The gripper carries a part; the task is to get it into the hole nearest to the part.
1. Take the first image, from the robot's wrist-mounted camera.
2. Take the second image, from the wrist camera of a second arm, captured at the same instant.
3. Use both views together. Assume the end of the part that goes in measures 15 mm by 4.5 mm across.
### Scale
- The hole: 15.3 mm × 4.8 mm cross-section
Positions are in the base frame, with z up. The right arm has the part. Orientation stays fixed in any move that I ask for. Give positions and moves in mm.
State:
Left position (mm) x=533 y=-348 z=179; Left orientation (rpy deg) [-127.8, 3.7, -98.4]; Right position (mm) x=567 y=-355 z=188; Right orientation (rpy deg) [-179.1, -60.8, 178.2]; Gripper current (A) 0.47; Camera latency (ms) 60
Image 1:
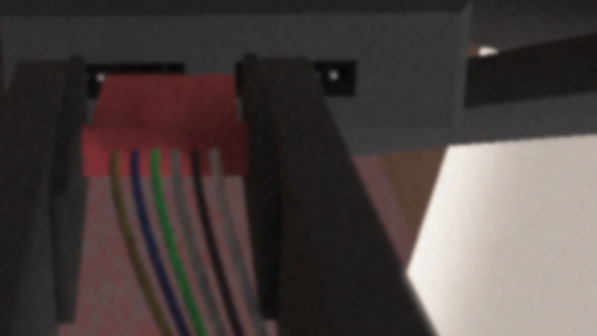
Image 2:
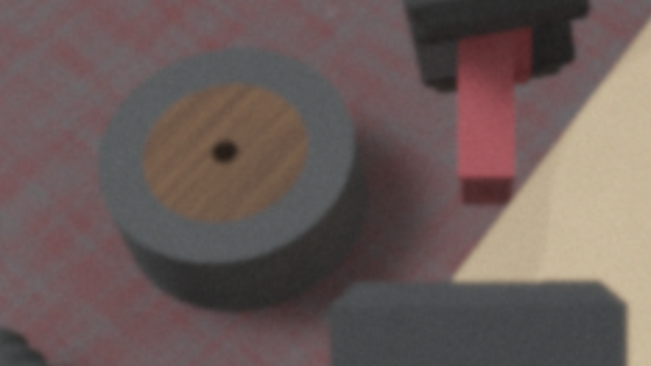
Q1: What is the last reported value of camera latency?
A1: 60 ms
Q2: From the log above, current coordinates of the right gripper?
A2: x=567 y=-355 z=188
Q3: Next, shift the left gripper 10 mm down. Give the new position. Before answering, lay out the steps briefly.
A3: Now at x=533 y=-348 z=179
Move by x=0 y=0 z=-10
x: 533 + 0 = 533
y: -348 + 0 = -348
z: 179 - 10 = 169
Answer: x=533 y=-348 z=169
